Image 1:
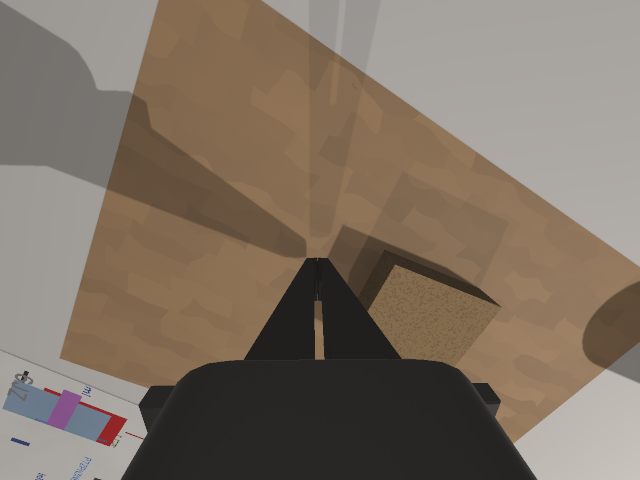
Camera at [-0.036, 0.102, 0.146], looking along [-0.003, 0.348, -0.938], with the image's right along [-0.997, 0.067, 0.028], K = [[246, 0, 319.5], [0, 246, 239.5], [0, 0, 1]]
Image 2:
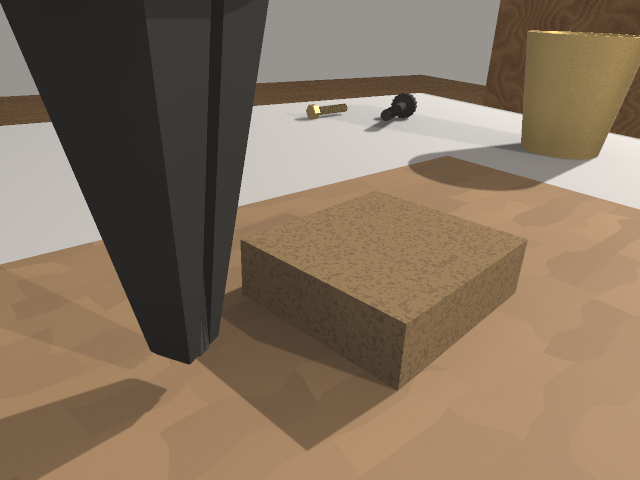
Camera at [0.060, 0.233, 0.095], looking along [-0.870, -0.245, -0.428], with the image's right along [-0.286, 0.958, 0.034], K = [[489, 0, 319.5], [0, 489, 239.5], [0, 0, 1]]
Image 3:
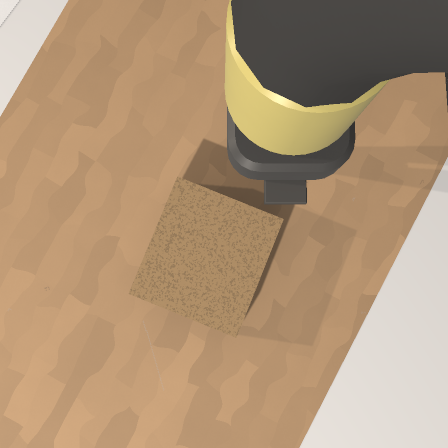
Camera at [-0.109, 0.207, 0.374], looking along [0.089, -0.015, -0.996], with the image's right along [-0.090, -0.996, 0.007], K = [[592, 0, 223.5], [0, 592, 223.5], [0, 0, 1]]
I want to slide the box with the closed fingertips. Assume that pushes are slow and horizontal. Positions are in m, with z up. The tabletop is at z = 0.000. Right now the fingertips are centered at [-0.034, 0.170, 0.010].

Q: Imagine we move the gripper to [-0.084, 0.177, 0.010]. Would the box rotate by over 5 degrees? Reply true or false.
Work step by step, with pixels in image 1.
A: The push goes from [317, 266] to [397, 270].
In image 1, it goes mostly right.
The center of mass is at [413, 319].
The push's line passes above the center of mass.
Pushing right, above the center of mass, turns it clockwise.
Answer: true

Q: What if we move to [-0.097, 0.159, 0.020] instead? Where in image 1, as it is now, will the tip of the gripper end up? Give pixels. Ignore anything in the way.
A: [427, 248]

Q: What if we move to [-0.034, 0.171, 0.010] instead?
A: [317, 268]

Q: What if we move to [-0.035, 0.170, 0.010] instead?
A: [319, 266]

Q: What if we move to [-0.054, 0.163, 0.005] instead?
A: [347, 250]
